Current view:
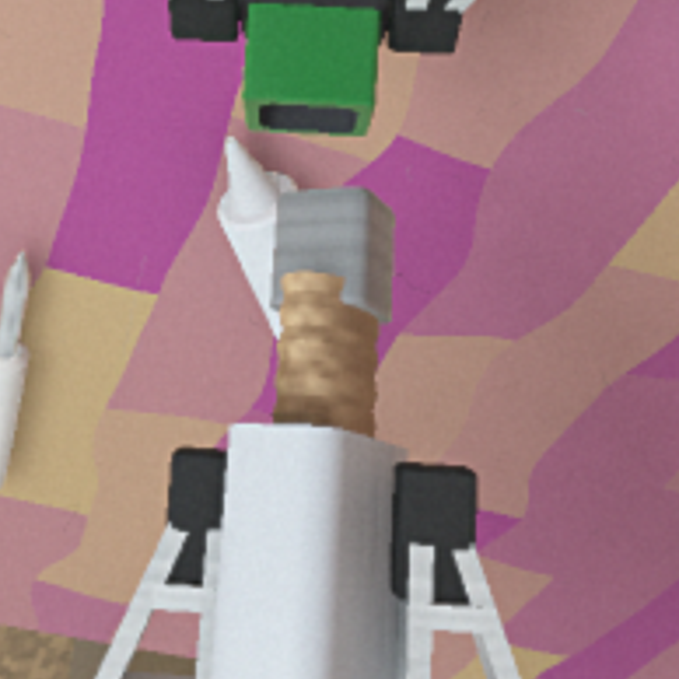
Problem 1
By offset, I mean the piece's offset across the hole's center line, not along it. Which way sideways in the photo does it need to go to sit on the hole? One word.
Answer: left
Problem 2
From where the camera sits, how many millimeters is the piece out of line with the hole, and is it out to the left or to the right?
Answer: 4.5 mm, to the right
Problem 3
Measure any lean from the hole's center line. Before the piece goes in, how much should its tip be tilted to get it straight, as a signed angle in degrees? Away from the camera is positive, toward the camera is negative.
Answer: -6.7°
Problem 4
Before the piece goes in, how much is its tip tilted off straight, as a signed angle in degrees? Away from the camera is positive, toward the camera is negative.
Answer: +6.7°
